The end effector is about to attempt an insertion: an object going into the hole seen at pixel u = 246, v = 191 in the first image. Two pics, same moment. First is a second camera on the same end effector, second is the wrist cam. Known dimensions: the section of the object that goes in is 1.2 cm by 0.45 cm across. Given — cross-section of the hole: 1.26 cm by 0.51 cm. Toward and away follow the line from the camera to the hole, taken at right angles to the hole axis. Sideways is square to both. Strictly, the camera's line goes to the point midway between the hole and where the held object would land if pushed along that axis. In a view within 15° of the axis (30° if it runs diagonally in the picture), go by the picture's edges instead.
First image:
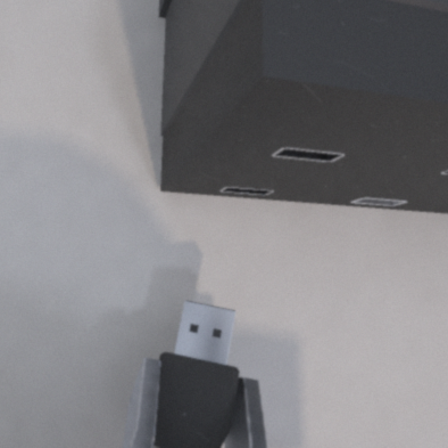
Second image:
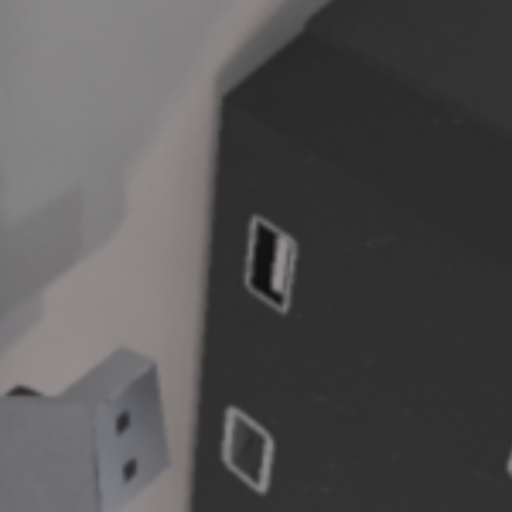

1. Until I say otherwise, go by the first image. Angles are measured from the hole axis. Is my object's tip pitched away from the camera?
Yes.
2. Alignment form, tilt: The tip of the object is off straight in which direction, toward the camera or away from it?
The tip is off straight by 4° away from the camera.
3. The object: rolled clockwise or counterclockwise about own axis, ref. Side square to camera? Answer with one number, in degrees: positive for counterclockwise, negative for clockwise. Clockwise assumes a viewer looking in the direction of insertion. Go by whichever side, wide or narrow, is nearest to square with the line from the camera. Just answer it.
3
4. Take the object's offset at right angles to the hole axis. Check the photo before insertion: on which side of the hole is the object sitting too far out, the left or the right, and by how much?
The left, 8.9 mm
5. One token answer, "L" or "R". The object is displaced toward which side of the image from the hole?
L
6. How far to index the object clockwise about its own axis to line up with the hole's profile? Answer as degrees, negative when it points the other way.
19
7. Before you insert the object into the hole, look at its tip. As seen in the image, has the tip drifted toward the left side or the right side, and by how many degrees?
The right side, 10 degrees
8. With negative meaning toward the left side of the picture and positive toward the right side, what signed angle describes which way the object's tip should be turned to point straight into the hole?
-10°
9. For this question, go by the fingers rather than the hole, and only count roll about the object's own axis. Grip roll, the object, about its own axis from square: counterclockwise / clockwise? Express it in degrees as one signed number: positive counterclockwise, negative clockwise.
15
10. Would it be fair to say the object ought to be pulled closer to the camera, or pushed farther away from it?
pushed
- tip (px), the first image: (210, 305)
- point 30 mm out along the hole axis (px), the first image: (247, 308)
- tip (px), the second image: (146, 404)
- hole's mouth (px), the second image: (270, 265)
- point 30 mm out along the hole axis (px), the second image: (97, 432)
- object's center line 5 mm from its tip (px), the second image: (113, 433)
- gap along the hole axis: 29.5 mm
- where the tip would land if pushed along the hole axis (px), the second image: (324, 230)
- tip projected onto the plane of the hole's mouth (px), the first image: (212, 182)
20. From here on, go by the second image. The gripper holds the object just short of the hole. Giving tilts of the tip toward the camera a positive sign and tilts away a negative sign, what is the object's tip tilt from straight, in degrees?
-10°
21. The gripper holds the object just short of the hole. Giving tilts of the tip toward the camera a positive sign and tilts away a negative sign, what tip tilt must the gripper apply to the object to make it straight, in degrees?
+10°
